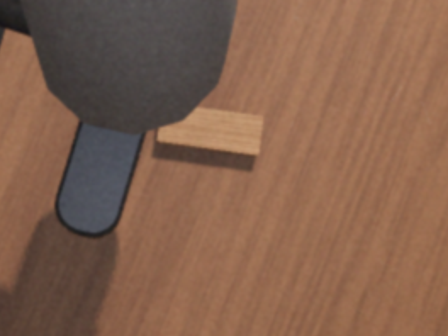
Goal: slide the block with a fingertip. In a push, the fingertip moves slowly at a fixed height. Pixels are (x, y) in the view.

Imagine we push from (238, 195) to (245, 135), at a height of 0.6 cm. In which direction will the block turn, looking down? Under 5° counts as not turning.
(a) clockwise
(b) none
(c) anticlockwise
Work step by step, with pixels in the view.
In the view, it goes mostly up.
The center of mass is at (209, 130).
The push's line passes right of the center of mass.
Pushing up, right of the center of mass, turns it counterclockwise.
Answer: c
